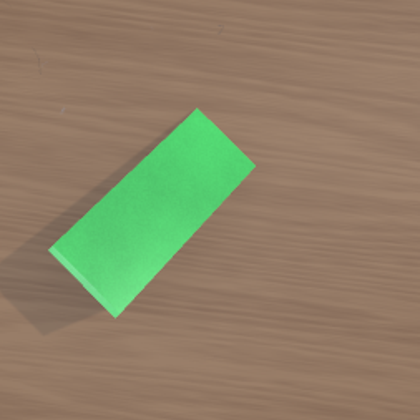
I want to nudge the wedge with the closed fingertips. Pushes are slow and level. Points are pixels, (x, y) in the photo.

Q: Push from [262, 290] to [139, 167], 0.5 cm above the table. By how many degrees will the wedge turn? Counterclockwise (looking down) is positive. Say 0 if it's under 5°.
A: 51
